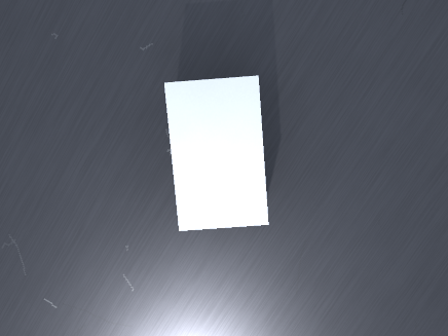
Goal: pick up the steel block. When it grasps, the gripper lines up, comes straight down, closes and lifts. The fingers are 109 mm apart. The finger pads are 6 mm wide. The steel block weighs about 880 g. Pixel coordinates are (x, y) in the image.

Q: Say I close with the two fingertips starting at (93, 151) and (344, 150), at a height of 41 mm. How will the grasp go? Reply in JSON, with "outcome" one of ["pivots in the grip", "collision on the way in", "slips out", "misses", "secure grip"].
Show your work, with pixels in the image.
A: Way in: clear.
The fingers overlap it by 4 mm from their tips.
Width at the pads: 39 mm
Once gripped, the pads press on it head-on.
Weight: about 880 g
Center of mass: (220, 149), 2 mm horizontally from the middle of where it's gripped
The pads can hold that.
Answer: {"outcome": "secure grip"}
